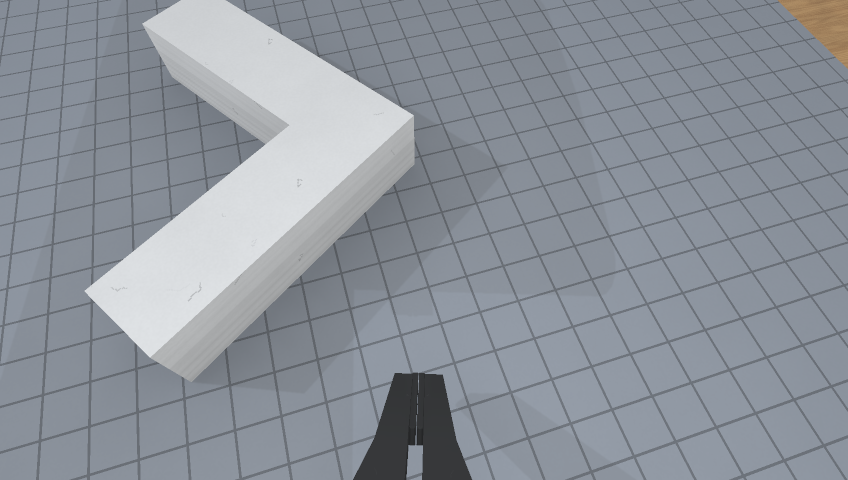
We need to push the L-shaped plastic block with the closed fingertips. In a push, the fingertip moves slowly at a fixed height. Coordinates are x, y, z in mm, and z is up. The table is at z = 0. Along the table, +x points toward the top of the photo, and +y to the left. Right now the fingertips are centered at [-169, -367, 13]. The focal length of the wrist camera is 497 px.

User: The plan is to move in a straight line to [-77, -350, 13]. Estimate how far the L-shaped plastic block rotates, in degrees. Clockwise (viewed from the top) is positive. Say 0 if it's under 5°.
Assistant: -19
